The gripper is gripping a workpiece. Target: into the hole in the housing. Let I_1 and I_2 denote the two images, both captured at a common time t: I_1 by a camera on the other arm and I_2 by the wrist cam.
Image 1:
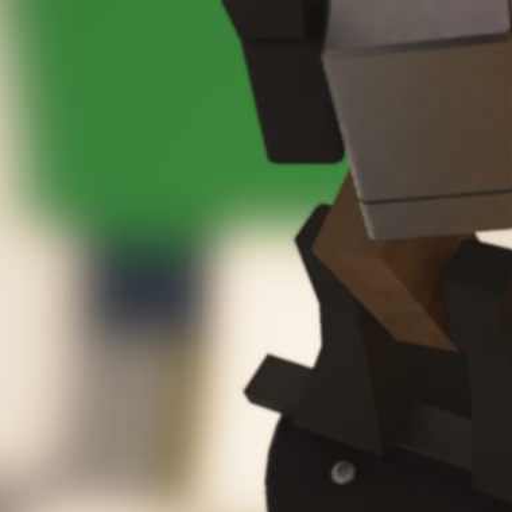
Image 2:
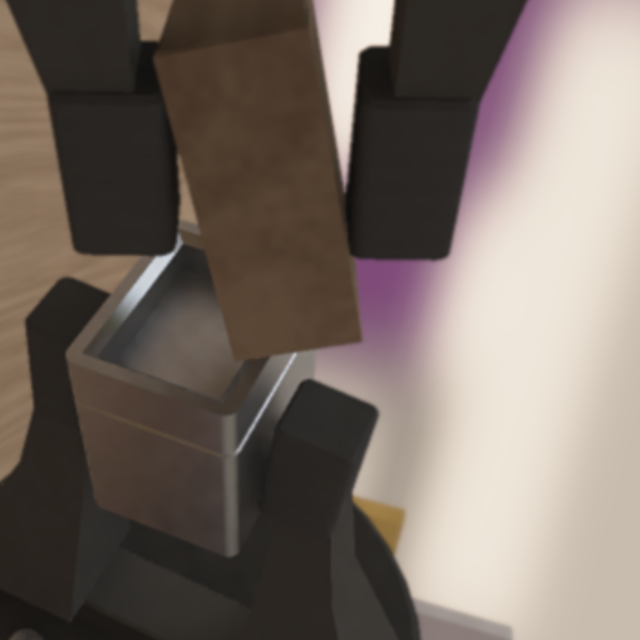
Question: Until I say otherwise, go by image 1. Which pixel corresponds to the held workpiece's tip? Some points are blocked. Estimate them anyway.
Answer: [368, 200]

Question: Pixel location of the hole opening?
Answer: [443, 167]

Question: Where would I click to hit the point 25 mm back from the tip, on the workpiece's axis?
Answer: [441, 295]

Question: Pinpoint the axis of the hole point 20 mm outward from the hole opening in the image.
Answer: [457, 273]

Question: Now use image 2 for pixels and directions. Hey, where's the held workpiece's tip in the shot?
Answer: [298, 304]

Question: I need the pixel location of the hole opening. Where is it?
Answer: [199, 309]

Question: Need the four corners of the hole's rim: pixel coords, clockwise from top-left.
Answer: [182, 236], [295, 271], [219, 392], [95, 349]

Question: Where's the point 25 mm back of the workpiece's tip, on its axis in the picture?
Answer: [240, 28]

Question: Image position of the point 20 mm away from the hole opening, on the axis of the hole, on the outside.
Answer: [190, 133]

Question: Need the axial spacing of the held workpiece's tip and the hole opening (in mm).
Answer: 4.6 mm

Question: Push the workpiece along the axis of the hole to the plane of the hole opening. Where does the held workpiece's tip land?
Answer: [296, 339]

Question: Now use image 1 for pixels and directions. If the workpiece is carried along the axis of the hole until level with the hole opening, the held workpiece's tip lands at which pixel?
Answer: [361, 173]

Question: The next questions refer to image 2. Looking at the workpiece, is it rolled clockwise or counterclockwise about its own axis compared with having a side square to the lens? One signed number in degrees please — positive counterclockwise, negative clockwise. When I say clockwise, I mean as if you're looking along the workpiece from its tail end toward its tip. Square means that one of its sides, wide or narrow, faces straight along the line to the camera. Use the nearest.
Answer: -6

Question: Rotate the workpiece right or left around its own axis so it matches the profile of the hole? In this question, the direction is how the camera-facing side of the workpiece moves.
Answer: Left

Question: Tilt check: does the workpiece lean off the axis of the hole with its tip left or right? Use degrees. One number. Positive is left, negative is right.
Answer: -12

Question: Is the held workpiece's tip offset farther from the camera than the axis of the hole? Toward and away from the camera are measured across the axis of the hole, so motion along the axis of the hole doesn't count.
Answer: No

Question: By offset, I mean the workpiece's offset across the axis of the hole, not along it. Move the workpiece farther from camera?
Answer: Yes

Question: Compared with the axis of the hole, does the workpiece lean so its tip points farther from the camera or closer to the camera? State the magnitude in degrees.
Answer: Closer, 13°

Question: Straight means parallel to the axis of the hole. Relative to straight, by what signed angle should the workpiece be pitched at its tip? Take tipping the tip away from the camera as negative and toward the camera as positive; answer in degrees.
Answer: -13°
